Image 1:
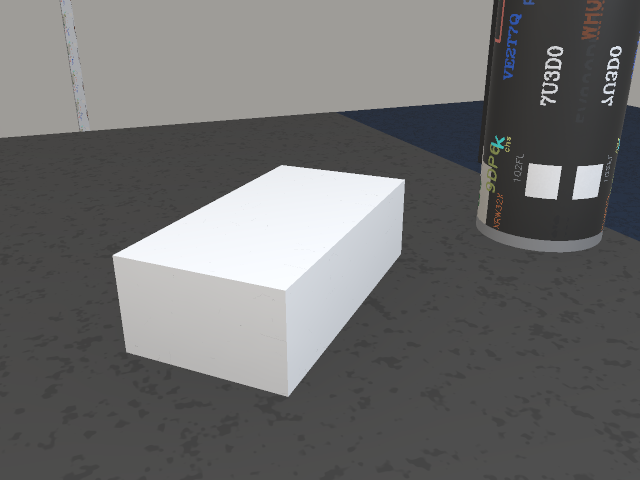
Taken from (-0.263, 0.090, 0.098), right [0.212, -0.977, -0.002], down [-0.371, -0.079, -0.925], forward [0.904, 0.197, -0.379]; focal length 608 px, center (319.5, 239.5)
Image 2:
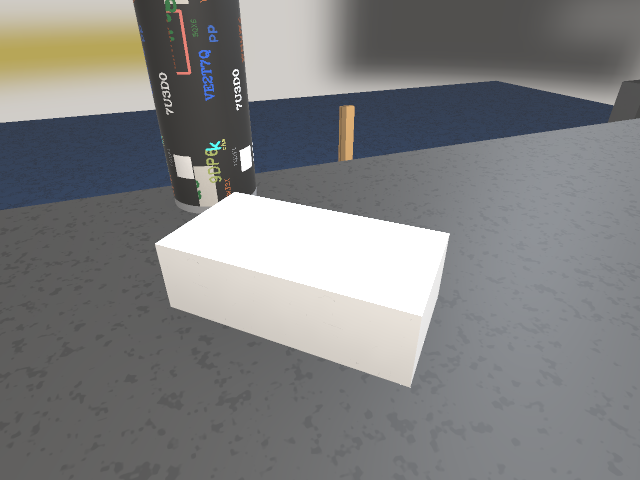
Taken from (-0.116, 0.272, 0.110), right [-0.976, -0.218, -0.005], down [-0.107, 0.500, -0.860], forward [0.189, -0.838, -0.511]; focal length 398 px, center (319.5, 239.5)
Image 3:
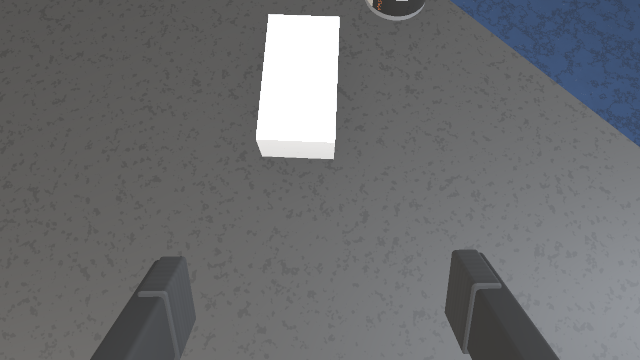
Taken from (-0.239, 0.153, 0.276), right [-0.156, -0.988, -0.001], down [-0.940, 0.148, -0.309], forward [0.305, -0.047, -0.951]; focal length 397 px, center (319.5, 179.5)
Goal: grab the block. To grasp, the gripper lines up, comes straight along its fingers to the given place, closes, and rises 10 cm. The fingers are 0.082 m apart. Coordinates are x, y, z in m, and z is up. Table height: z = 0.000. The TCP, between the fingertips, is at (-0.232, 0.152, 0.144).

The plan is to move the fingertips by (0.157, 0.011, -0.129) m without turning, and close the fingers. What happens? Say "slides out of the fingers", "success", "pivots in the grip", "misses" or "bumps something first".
bumps something first

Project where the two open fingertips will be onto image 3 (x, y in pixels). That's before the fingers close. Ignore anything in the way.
(218, 84) and (327, 82)
